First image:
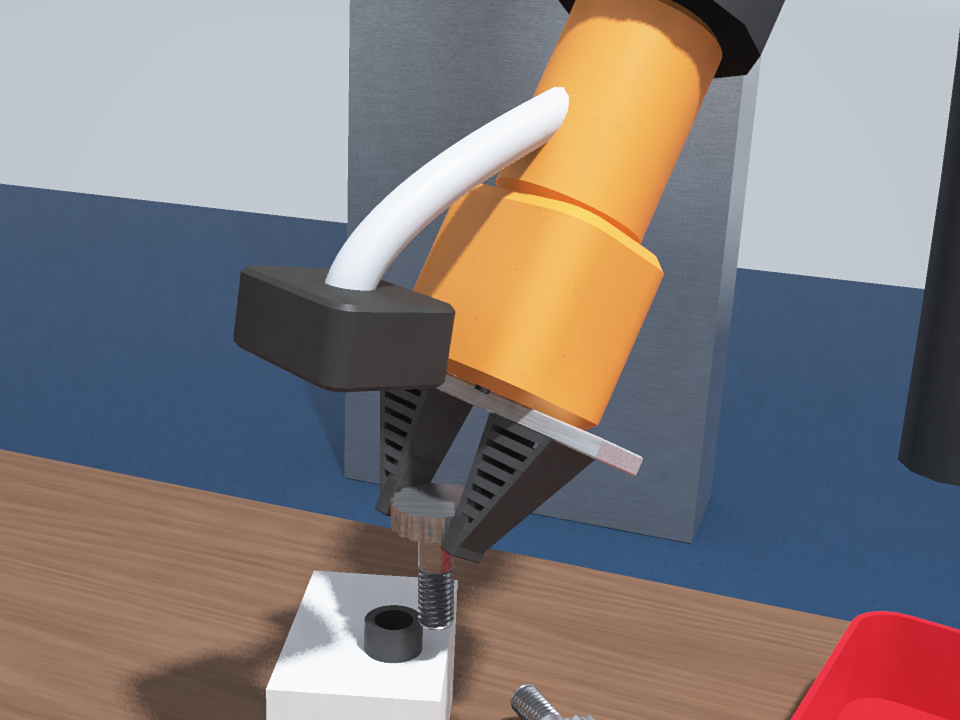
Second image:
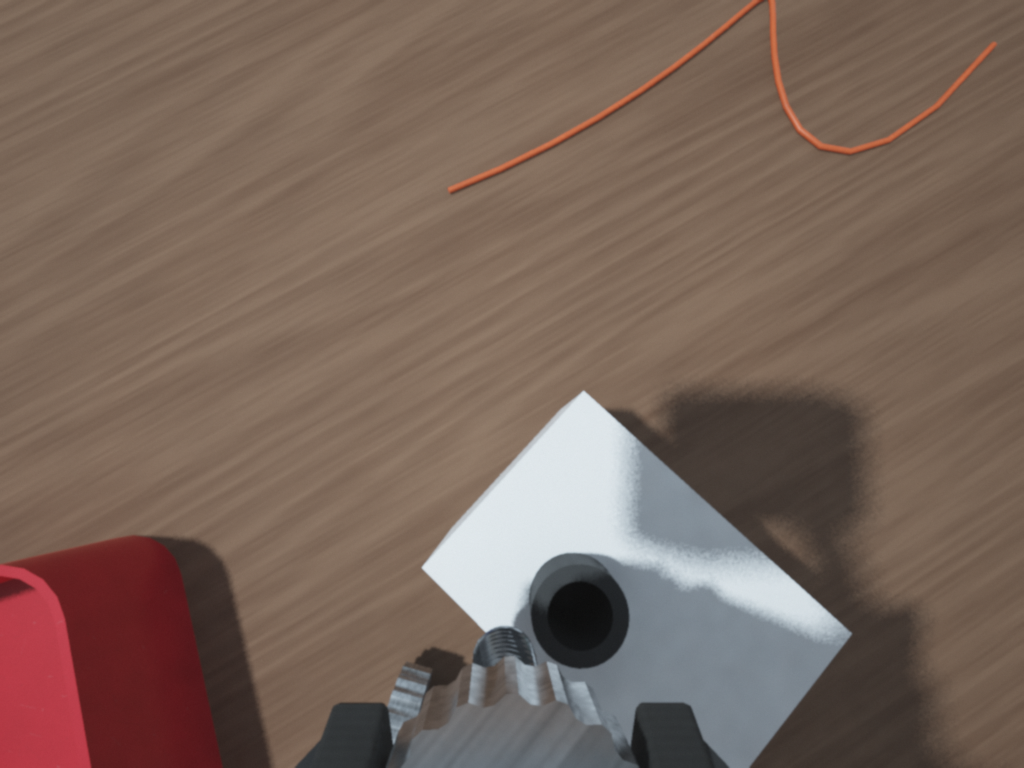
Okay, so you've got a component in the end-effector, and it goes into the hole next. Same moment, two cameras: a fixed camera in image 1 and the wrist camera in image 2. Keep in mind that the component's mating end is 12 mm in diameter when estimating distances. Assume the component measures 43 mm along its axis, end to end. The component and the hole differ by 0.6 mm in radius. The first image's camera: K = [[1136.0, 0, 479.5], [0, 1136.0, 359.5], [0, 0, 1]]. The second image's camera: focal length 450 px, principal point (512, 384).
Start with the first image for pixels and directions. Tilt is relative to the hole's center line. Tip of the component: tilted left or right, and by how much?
Right by 2°
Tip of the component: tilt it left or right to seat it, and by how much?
Left by 2°
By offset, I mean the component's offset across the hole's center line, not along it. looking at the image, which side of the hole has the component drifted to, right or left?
right
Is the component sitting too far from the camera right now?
No
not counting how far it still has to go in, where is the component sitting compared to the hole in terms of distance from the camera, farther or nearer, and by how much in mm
nearer, 8 mm
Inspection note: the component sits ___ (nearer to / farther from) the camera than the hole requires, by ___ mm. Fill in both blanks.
Nearer to, 8 mm
